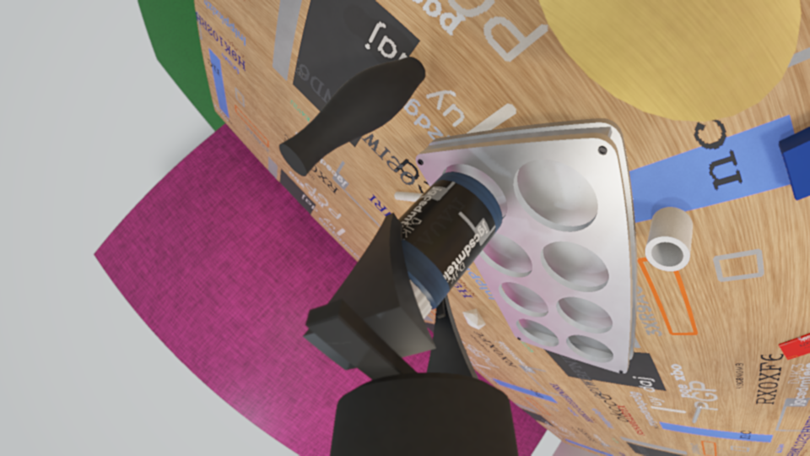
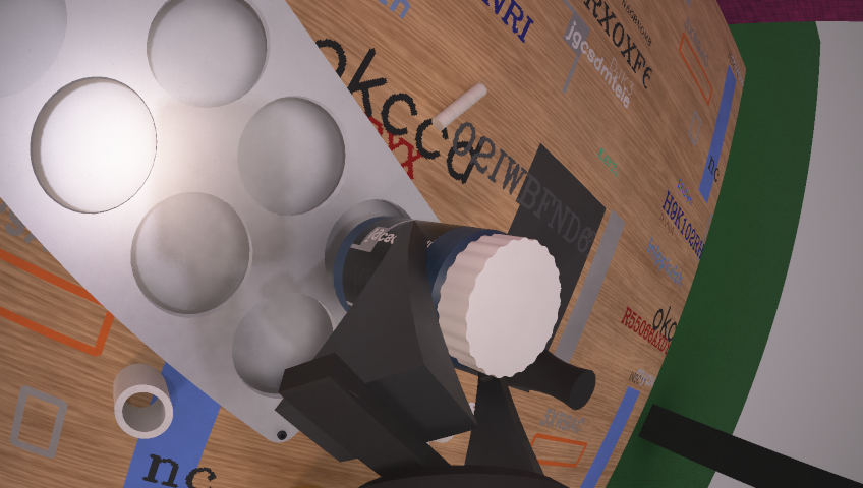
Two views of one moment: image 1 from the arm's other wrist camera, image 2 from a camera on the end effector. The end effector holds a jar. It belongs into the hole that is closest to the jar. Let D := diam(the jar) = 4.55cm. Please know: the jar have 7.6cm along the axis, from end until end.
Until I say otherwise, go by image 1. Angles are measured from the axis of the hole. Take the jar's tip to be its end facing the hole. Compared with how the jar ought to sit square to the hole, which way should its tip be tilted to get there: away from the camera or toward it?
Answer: Away from the camera
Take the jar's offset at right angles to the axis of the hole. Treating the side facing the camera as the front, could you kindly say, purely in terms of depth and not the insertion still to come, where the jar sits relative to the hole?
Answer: In front of it
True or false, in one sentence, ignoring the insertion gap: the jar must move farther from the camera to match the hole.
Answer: True, it must move farther from the camera.
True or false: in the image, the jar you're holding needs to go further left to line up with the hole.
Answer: True
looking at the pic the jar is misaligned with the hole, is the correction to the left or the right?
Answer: to the left
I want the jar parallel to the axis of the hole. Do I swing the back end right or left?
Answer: right
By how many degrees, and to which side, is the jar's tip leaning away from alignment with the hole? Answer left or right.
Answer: 2 degrees, right
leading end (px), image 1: (471, 200)
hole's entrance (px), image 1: (473, 195)
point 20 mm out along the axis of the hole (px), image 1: (455, 217)
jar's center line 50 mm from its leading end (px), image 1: (416, 262)
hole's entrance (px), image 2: (374, 253)
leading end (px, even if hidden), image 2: (379, 270)
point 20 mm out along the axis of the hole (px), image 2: (399, 262)
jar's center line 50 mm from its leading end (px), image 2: (459, 293)
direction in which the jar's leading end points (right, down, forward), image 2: [-0.63, -0.11, 0.77]
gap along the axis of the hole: 8.0 mm
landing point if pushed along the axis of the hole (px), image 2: (370, 266)
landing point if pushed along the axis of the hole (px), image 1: (477, 192)
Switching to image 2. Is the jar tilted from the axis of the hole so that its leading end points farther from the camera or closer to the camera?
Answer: closer
